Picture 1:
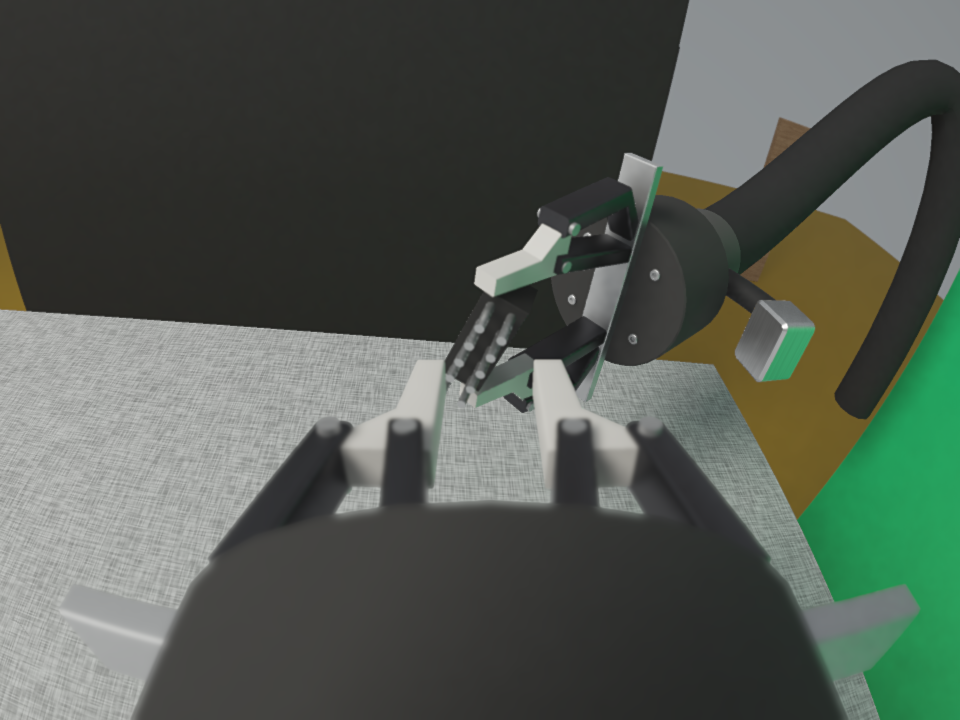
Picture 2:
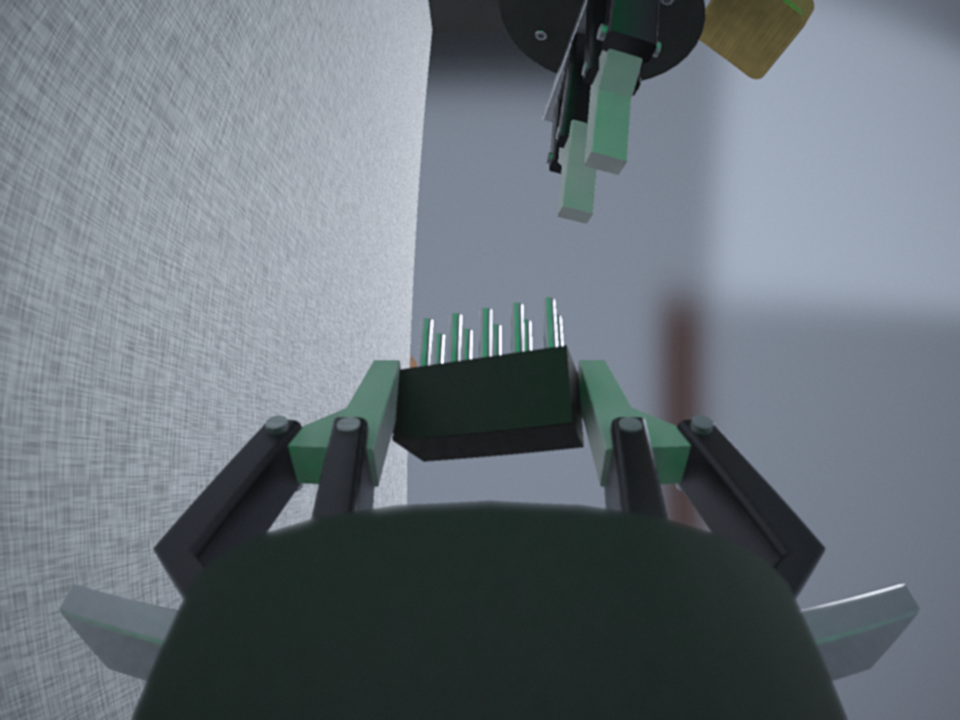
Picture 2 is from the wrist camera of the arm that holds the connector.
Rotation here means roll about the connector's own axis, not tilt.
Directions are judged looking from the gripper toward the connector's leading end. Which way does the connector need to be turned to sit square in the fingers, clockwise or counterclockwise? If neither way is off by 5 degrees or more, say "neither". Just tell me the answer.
Clockwise
